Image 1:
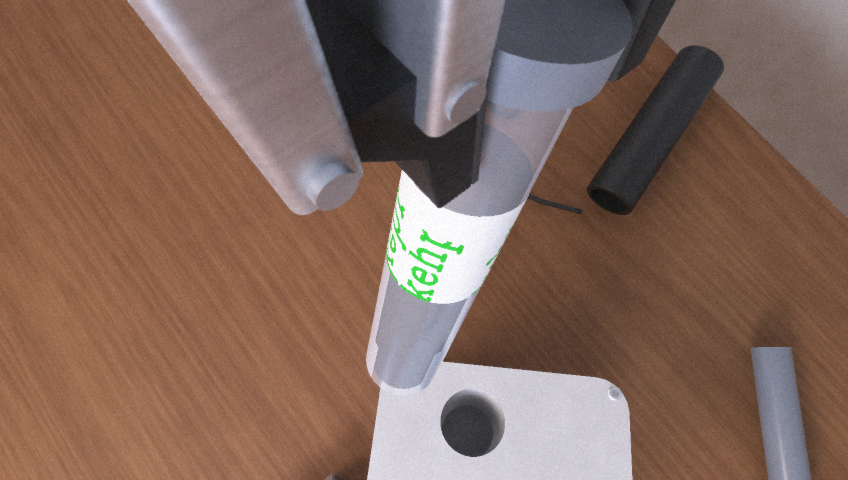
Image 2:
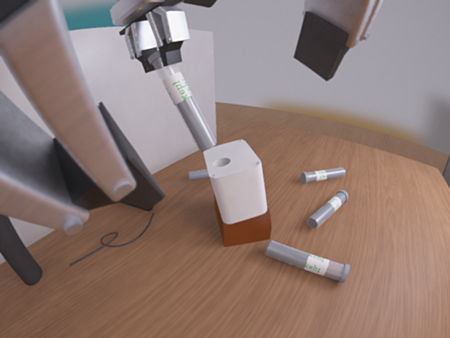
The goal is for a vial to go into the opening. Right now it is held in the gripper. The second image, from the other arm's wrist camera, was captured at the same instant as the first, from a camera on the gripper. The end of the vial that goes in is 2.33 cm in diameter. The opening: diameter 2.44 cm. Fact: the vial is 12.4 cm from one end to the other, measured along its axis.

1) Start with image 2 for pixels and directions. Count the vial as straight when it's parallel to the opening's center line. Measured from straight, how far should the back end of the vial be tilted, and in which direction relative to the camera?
10°, toward the camera
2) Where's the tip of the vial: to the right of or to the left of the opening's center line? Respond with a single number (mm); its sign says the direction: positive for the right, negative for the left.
-11.9
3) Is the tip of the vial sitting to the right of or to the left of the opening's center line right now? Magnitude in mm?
11.9 mm left
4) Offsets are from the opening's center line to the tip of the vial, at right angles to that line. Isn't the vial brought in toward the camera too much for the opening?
Yes
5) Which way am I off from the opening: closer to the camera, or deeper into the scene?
Closer to the camera.
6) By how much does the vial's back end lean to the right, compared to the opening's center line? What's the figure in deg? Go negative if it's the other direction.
-12
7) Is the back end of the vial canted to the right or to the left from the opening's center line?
Left
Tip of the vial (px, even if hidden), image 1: [402, 360]
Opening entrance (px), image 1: [472, 421]
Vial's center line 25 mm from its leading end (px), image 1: [413, 327]
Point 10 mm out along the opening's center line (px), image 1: [474, 419]
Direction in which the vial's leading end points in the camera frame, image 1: [-0.18, 0.56, 0.81]
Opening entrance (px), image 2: [221, 162]
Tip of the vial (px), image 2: [208, 147]
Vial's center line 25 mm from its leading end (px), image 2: [198, 128]
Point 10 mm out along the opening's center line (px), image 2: [220, 155]
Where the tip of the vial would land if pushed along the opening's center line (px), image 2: [215, 173]
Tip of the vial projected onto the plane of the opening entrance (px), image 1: [409, 379]
